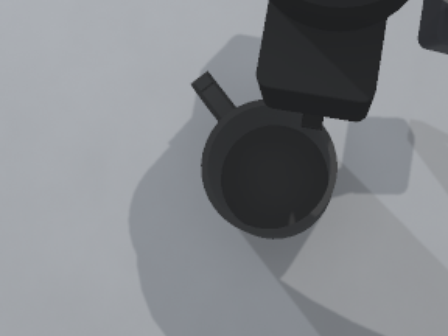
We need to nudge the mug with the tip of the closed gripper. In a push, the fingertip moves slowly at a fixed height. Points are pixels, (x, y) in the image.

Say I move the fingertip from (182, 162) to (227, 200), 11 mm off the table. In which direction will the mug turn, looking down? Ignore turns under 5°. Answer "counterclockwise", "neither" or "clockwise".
counterclockwise
